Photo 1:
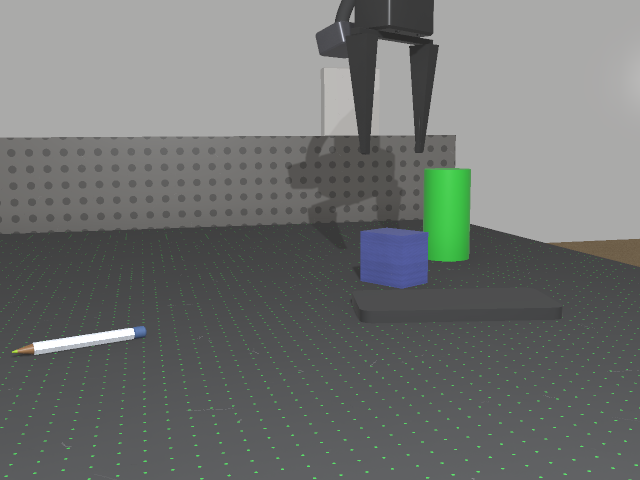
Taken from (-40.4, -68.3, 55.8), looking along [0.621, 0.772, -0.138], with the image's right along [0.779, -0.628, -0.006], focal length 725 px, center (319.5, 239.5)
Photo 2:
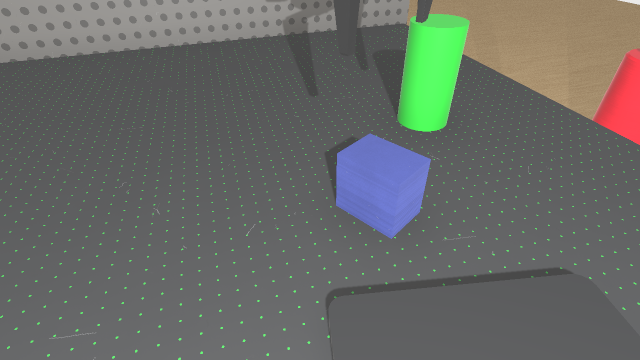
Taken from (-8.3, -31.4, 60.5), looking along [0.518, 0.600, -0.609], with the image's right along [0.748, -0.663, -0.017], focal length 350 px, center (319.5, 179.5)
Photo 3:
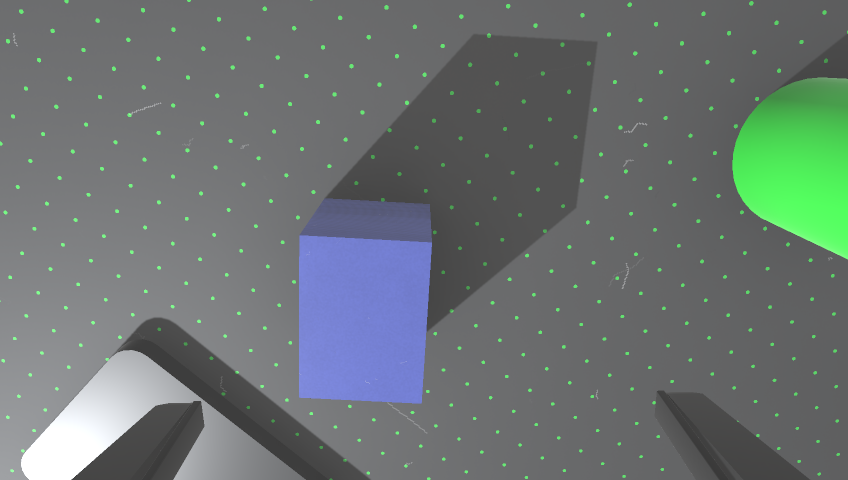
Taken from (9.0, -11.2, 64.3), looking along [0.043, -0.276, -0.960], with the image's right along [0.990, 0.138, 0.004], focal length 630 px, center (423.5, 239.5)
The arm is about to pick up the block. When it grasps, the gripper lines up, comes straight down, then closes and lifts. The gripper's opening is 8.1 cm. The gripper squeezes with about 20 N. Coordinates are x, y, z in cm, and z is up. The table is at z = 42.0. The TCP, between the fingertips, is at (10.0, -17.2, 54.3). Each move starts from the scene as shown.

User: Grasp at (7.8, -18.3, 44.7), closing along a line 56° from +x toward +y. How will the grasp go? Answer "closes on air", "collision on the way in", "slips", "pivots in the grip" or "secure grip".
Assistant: slips

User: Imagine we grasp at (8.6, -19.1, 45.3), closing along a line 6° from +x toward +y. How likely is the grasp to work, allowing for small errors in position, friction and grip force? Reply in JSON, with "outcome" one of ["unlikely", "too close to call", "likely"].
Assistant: {"outcome": "likely"}

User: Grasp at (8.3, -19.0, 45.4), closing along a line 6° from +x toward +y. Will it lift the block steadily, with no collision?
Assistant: Yes.

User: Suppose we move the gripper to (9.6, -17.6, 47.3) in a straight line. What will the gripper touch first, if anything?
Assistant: Nothing

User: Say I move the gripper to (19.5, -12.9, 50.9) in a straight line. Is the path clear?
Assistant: No.

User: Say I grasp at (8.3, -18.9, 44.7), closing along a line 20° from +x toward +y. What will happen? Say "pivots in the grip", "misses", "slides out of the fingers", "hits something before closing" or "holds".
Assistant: holds
